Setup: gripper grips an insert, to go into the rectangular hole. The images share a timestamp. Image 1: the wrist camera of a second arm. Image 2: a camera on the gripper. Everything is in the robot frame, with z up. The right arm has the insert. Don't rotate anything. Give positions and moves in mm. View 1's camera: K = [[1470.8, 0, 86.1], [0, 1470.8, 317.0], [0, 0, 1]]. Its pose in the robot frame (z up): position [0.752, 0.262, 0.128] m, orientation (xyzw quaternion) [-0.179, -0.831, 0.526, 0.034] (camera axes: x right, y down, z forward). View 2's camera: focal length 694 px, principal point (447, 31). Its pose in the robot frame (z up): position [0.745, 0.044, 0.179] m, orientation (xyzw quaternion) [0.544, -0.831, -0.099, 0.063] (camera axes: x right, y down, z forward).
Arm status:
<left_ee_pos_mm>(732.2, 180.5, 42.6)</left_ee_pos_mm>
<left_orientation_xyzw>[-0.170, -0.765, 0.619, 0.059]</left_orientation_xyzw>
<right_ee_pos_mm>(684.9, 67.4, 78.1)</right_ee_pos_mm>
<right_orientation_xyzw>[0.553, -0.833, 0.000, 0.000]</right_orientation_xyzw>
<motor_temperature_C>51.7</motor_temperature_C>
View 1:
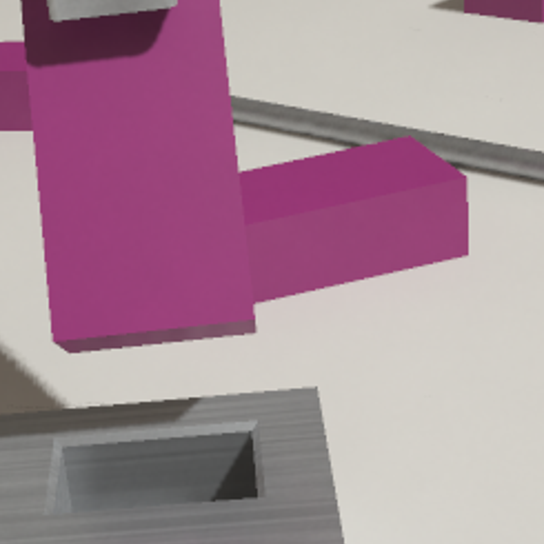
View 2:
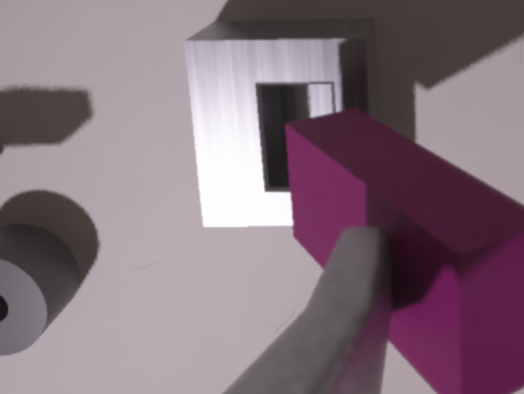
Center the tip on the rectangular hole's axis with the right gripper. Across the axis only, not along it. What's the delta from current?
(5.3, 7.4, 0.0)
